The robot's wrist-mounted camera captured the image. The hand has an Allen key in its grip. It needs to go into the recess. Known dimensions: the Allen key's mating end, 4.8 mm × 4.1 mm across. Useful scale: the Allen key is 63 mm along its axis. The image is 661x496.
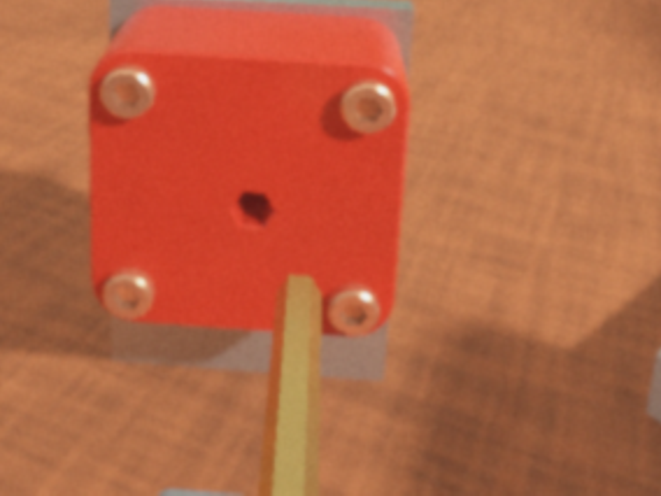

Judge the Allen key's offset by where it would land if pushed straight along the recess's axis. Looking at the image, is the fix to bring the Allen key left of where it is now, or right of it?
The fix is to bring it left.
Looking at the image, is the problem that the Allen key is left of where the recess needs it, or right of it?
It's right of it.
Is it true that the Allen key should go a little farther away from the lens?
Yes
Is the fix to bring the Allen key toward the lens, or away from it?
Away from the lens, 3.7 mm.
